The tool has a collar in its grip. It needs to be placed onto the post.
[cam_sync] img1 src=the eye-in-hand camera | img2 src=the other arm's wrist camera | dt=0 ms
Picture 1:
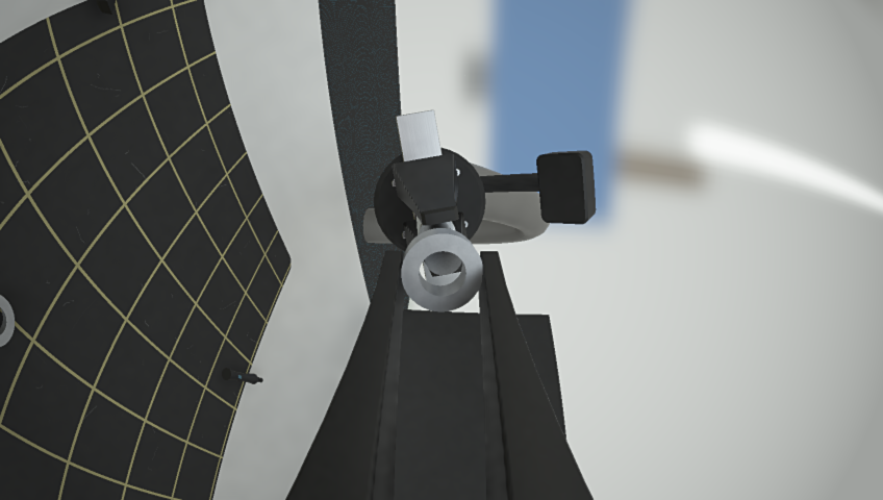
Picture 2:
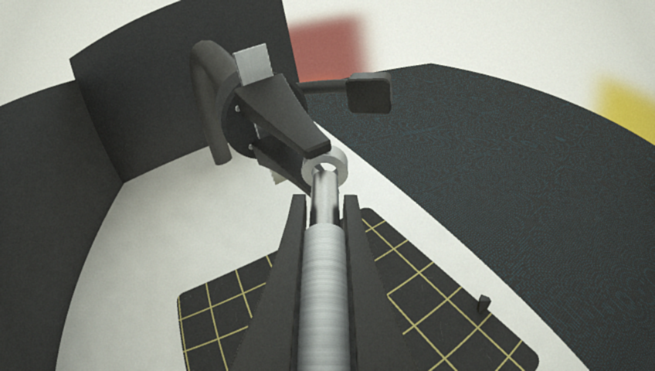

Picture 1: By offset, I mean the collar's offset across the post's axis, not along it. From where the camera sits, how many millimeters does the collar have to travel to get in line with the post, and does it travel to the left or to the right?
1.6 mm, to the right

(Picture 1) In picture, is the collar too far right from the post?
No

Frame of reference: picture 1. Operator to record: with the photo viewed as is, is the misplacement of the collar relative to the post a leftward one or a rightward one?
Leftward
